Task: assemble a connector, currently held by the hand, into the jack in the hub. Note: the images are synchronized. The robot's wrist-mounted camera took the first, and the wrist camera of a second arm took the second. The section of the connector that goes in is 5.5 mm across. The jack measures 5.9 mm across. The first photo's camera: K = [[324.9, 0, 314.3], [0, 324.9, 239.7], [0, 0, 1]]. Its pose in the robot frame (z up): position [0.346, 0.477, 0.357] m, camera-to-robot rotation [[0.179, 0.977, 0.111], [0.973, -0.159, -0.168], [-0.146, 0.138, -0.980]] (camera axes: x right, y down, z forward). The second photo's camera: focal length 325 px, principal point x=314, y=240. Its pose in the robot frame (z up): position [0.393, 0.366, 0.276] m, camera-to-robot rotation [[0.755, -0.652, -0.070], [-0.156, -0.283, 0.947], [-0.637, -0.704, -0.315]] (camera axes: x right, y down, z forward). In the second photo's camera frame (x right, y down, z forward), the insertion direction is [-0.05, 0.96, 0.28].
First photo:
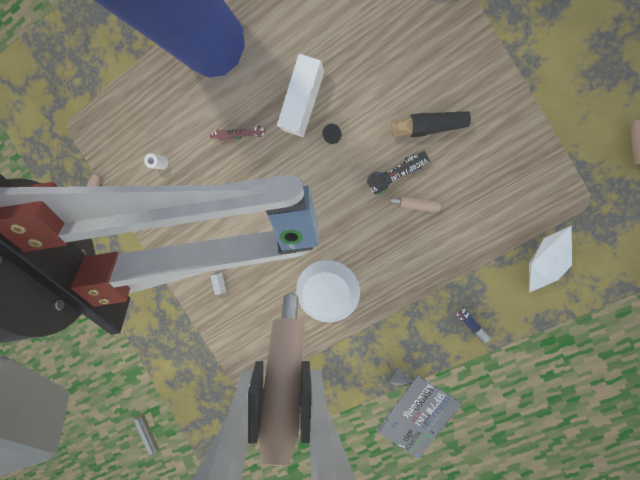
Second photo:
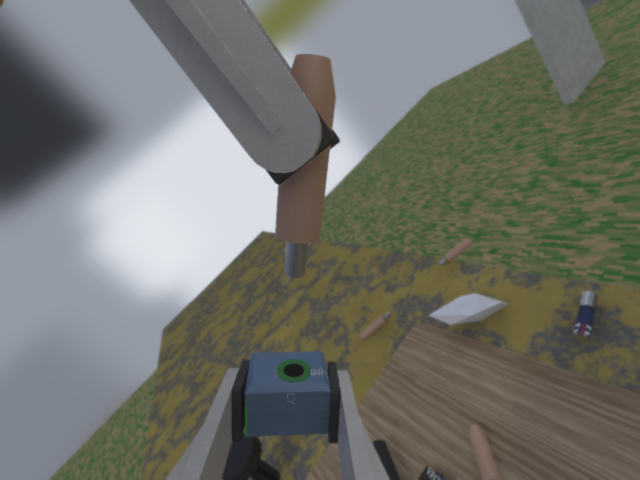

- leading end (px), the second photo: x=294, y=275
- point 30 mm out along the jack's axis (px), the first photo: x=288, y=300
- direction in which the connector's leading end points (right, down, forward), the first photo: [0.04, -0.80, 0.60]
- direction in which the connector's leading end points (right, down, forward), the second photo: [-0.10, 0.94, 0.33]
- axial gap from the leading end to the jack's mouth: 29 mm
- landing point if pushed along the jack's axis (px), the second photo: x=290, y=367
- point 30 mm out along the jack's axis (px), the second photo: x=297, y=271
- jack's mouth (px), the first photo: x=291, y=237
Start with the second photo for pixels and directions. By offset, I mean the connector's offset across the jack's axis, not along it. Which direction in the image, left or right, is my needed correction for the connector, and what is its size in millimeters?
Right, 1 mm
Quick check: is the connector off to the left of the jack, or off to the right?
It's off to the left.
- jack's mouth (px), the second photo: x=293, y=370
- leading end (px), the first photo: x=291, y=295
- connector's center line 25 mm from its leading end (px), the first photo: x=284, y=366
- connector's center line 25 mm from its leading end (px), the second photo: x=302, y=179
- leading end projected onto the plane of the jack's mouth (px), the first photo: x=293, y=235
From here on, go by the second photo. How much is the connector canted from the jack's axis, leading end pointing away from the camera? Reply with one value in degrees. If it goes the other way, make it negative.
4
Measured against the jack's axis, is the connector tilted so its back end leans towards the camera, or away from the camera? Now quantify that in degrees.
4 degrees towards
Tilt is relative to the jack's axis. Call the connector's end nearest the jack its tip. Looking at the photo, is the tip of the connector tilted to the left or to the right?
To the left.
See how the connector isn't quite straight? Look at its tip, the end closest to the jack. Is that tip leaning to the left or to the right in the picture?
Left
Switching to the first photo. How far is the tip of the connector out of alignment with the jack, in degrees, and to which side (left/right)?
3 degrees, right
